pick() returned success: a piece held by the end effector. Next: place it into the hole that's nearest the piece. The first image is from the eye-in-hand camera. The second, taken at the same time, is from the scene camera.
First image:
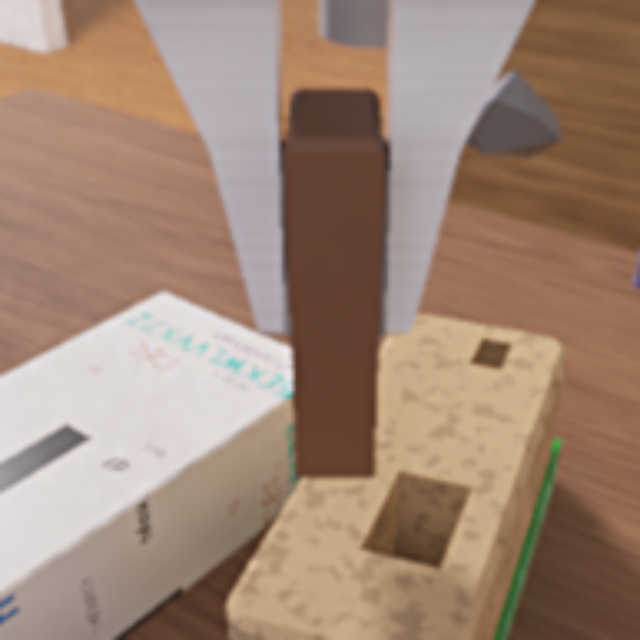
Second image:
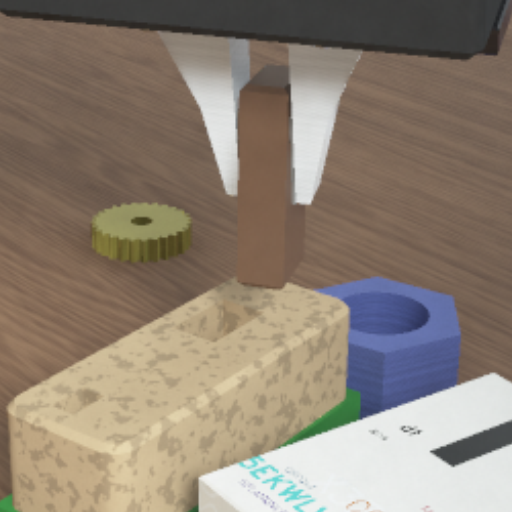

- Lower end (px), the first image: [335, 444]
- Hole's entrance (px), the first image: [418, 517]
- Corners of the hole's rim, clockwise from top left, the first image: [398, 470], [473, 486], [440, 569], [359, 549]
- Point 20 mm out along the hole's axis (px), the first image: [425, 405]
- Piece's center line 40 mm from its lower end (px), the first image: [334, 162]
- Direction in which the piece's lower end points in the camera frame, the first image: [0.00, 0.77, 0.63]
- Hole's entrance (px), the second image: [218, 320]
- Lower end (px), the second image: [270, 273]
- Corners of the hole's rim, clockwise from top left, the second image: [172, 327], [223, 299], [264, 312], [214, 342]
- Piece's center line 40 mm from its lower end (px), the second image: [274, 102]
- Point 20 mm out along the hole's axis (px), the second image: [219, 239]
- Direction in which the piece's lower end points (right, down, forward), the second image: [-0.02, 0.92, 0.40]
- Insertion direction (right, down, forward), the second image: [-0.02, 0.92, 0.40]
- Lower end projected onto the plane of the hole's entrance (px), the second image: [269, 327]
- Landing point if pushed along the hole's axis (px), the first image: [335, 516]
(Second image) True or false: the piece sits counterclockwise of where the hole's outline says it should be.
True.
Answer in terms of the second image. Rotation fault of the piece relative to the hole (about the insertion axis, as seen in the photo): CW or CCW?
CCW
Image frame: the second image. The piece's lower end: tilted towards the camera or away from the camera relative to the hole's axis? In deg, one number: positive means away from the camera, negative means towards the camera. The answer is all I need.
0
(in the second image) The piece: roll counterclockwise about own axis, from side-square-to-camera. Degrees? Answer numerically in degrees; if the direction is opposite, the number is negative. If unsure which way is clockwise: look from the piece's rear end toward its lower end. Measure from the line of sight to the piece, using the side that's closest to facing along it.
-15
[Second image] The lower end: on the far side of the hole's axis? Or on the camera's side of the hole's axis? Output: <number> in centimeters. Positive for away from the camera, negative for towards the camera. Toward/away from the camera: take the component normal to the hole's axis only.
-0.35
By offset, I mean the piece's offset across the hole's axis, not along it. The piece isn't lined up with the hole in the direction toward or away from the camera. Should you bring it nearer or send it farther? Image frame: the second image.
Farther
